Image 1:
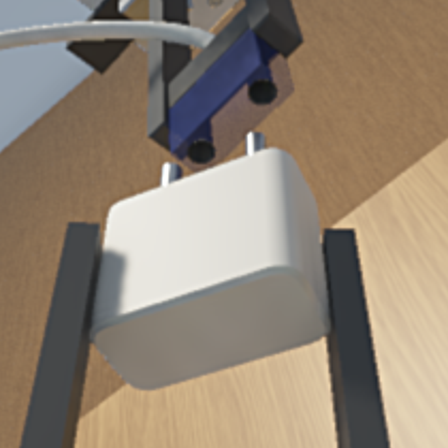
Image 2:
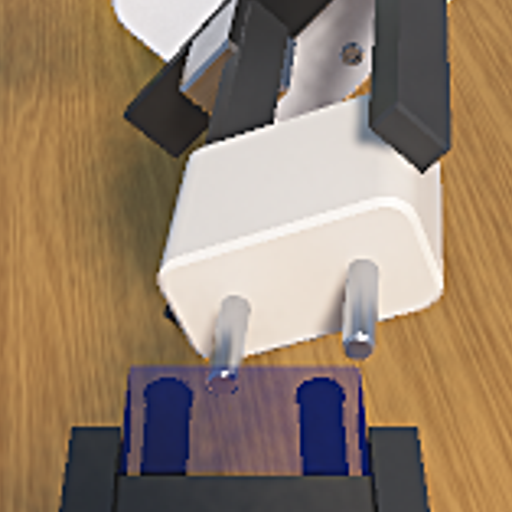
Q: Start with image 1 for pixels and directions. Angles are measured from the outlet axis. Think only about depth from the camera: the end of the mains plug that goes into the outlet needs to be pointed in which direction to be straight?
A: Away from the camera

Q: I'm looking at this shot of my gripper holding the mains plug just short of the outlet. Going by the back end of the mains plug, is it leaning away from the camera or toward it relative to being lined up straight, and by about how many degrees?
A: Away from the camera, 4°

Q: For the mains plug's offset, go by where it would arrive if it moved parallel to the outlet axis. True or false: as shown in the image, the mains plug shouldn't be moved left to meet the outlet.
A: True

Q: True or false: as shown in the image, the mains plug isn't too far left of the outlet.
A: False

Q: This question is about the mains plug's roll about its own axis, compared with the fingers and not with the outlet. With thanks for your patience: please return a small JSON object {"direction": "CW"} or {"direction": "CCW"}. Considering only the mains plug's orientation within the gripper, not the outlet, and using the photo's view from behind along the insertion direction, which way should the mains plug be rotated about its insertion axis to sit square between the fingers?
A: {"direction": "CW"}

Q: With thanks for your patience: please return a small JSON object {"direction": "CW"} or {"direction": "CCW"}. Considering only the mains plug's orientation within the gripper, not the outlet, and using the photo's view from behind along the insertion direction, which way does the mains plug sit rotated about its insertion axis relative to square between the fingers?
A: {"direction": "CCW"}

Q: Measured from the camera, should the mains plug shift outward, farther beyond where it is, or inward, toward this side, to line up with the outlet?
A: Inward

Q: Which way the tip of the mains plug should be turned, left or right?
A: It should be turned to the left.

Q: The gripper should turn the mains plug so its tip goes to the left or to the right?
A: So the tip goes to the left.

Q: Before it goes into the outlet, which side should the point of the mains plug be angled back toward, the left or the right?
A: It should be angled back toward the left.

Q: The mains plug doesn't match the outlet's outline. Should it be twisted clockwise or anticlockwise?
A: anticlockwise

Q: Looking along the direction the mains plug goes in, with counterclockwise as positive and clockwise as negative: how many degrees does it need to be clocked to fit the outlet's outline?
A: 23°
